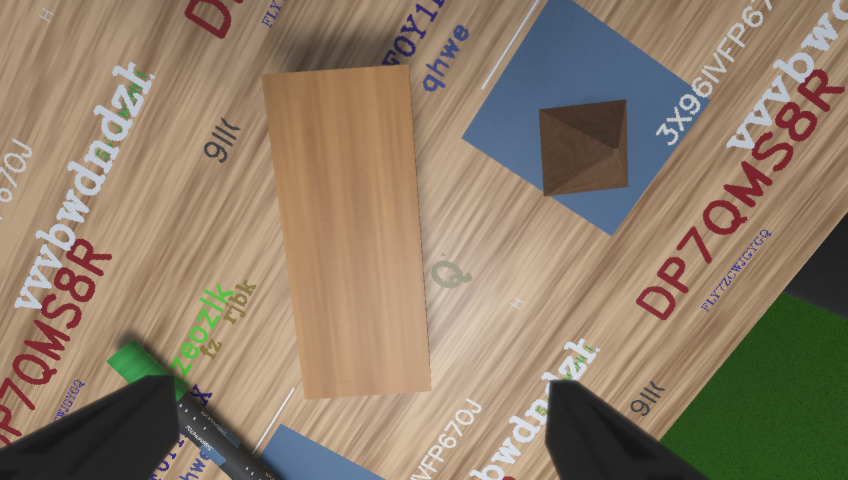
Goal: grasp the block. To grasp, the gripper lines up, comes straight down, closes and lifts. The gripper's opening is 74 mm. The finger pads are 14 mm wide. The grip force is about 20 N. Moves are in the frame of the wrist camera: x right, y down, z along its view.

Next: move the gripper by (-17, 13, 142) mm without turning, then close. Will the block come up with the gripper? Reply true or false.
true

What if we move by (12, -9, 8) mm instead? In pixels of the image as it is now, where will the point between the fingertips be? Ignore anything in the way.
(421, 355)

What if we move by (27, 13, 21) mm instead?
(486, 432)
